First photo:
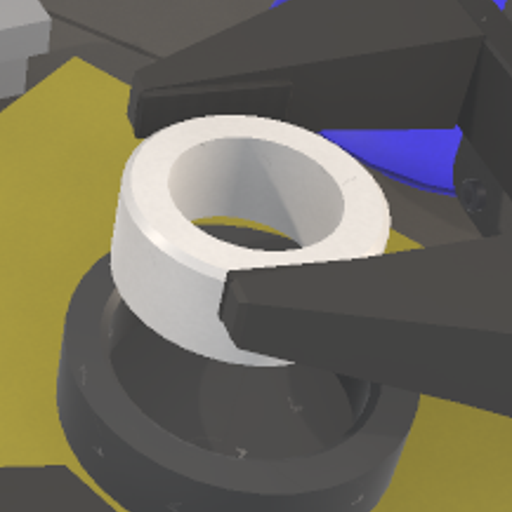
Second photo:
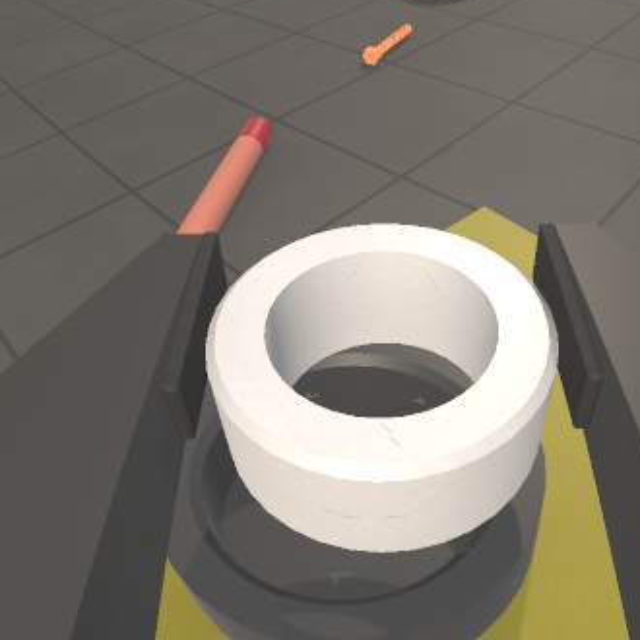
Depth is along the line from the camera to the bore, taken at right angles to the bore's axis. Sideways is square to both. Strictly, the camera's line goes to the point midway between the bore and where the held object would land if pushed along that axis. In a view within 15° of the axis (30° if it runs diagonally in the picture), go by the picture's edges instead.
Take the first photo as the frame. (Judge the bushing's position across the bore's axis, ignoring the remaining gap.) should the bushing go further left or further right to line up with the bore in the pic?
further right

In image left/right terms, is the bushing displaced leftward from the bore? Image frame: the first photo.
Yes

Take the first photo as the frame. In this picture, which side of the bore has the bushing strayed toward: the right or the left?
It has strayed toward the left.

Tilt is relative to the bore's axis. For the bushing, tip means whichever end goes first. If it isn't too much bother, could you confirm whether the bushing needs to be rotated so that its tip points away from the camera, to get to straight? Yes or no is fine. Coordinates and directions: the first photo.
Yes

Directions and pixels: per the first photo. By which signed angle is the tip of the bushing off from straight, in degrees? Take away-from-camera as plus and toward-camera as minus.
-3°

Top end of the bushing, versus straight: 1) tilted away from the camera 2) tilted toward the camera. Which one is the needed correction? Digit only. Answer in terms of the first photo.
2

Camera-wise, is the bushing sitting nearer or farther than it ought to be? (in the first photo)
farther

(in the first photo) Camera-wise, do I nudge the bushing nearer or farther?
nearer
